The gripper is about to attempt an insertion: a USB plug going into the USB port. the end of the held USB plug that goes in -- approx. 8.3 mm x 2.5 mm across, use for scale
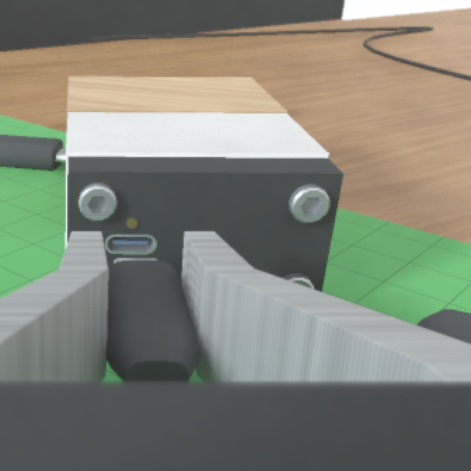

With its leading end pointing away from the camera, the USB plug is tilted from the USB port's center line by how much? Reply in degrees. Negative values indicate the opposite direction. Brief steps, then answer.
If it were straight, the USB plug would be seen about 26° from end-on
It's seen about 27° from end-on
Its rear end leans 27 - 26 = 1° farther from the camera, so its leading end points closer to the camera
Answer: -1
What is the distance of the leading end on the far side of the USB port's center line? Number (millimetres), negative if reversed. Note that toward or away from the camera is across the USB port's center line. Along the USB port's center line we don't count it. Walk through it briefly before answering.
Leading end at [136, 263], USB port at [130, 244]
Gap along the axis ≈ 6.2 mm
Pushed straight in, it lands at [133, 248]
Its miss has a component of 5.0 px farther from the camera
Scale that way ≈ 4.82 px/mm
Offset = 5.0 / 4.82 = 1.0 mm
Answer: 1.0
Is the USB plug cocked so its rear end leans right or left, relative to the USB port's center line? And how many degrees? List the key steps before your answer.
Leading end at [136, 263]
30 mm back along its center line: [153, 355]
If it were straight, that would be at [151, 354]
The difference has a component of 2.0 px right
At about 7.0 px/mm, that's 2.0 / 7.0 = 0.3 mm
Its rear end leans asin(0.3 / 30) = 1° that way, so its leading end points left
Answer: Right, 1°
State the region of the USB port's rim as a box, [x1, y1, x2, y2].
[107, 236, 154, 251]
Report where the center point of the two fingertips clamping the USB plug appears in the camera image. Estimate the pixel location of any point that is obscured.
[141, 280]
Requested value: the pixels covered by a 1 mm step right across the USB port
5.3
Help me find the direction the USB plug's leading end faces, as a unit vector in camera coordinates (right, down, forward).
[0.01, -0.45, 0.89]
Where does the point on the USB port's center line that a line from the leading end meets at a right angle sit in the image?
[132, 258]
